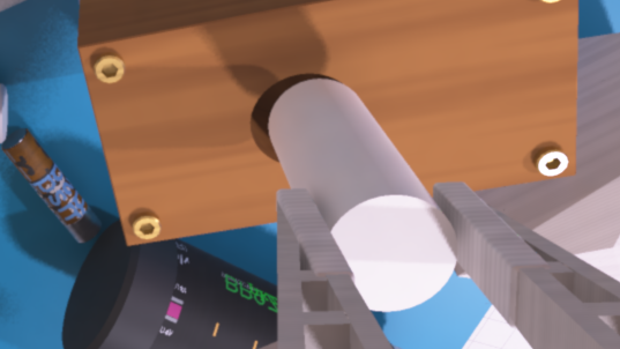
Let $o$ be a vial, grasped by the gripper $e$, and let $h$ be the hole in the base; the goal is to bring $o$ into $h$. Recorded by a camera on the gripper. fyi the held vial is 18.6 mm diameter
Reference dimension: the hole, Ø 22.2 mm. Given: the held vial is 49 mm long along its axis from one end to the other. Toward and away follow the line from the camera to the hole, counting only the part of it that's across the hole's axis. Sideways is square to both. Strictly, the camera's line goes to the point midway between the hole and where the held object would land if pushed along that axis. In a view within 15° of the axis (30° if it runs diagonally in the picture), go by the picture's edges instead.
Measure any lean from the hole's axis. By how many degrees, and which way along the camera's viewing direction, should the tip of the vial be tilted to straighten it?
8° toward the camera
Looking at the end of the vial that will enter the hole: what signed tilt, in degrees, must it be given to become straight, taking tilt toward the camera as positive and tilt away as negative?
8°
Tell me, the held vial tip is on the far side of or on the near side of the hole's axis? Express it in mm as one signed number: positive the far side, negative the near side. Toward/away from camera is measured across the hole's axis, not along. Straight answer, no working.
-5.0
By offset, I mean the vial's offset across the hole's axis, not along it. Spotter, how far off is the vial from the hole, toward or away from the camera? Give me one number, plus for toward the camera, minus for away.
+5.0 mm
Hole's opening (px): x=304, y=121
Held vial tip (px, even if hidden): x=316, y=122
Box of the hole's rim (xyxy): [250, 73, 359, 165]
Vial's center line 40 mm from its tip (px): x=373, y=223
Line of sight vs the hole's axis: 33°
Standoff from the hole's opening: 9.4 mm
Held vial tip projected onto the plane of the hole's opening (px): x=306, y=98
